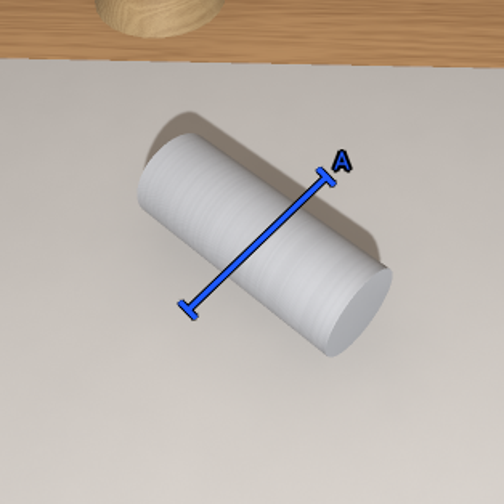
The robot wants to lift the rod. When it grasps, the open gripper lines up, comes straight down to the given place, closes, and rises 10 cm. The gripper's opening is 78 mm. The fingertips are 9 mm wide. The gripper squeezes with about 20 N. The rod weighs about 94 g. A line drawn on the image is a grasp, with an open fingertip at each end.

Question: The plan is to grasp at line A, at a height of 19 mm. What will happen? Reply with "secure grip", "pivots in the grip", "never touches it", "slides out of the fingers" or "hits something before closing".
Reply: secure grip
